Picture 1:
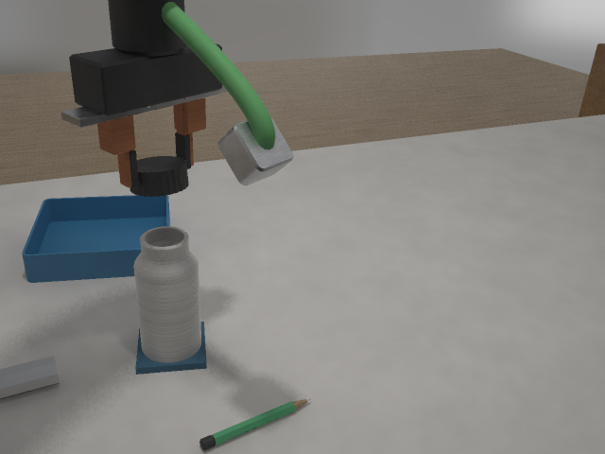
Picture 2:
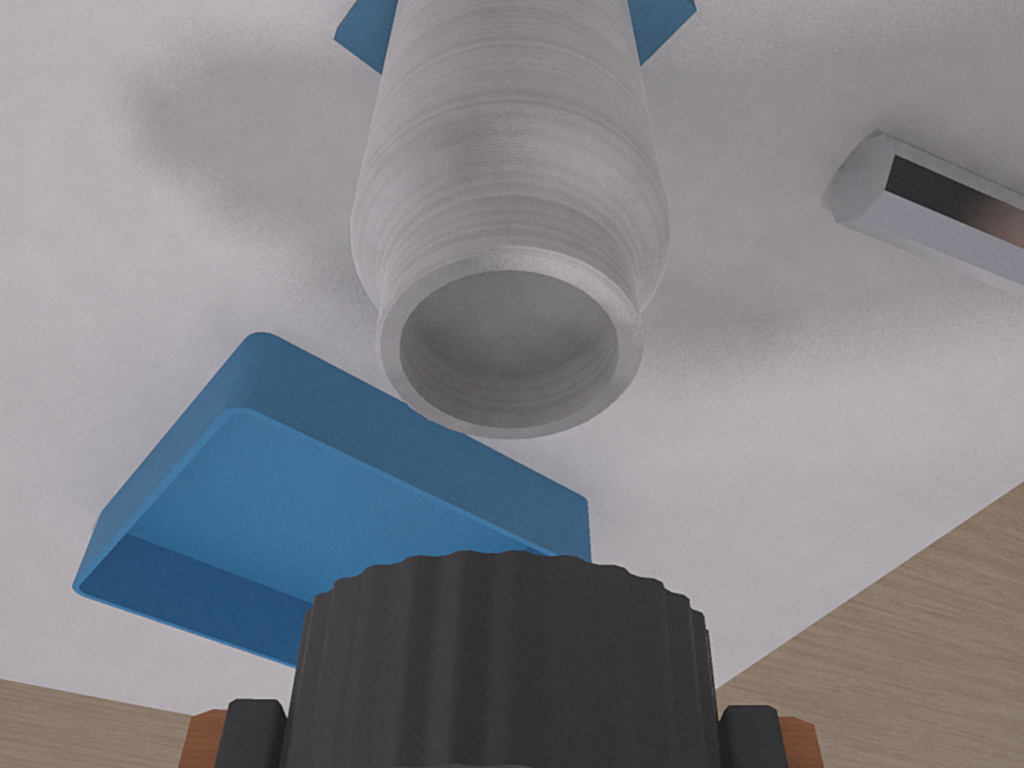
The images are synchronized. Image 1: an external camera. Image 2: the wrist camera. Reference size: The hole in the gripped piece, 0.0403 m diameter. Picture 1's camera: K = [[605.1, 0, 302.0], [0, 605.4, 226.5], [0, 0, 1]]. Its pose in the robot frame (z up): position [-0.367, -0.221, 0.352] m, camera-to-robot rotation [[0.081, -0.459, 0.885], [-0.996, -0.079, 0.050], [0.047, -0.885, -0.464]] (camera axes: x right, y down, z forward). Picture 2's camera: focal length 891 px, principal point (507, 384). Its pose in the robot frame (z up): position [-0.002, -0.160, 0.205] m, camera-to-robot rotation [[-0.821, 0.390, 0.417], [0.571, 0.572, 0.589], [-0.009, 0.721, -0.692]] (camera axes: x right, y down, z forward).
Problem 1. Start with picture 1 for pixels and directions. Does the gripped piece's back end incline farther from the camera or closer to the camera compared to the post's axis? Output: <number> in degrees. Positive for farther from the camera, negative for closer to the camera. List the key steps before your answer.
If it were straight, the gripped piece would be seen about 66° from end-on
It's seen about 72° from end-on
Its back end leans 72 - 66 = 6° farther from the camera, so its leading end points closer to the camera
Answer: 6
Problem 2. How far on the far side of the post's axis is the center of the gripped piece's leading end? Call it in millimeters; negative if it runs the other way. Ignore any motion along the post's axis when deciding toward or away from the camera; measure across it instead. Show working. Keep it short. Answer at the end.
Picture 1: leading end at (159, 187), post at (164, 237)
Picture 2: leading end at (505, 639), post at (509, 356)
Let g be the gap along the axis, d the offset away from picture 1's camera, and s the offset to the right in picture 1
s ≈ -1.1 mm
In picture 1 it looks 38.7 mm out along the axis: 0.88 g + 0.48 d = 38.7
In picture 2 it looks 0.0 mm across the axis (right is positive): -0.6 d - 0.8 s = 0.0
Solving: g = 43.2 mm, d = 1.5 mm
Answer: 1.5
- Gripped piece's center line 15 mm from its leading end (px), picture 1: (157, 168)
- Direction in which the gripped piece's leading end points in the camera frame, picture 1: [0.03, 0.92, 0.38]
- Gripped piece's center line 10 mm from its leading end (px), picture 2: (503, 732)
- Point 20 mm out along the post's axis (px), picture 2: (508, 465)
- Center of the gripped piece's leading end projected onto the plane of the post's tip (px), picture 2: (508, 365)
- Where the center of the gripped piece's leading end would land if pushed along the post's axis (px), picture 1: (163, 236)
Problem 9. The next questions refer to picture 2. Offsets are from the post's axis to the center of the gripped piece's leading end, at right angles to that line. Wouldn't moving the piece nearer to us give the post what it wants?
Yes
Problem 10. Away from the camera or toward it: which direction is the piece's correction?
Toward the camera.
